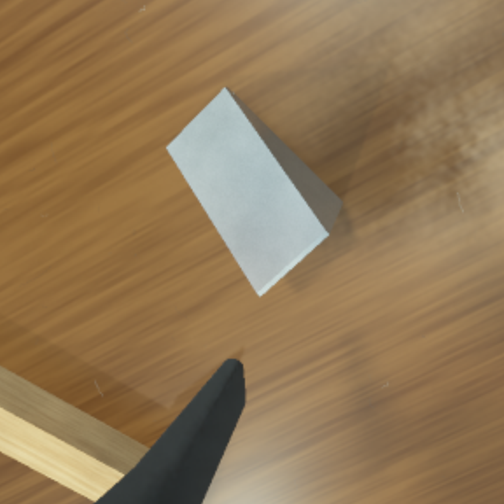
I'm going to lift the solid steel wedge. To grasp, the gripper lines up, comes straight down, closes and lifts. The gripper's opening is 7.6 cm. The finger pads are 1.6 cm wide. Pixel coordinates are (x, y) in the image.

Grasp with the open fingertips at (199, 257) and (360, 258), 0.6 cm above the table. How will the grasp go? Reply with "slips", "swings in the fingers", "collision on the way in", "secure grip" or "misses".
slips
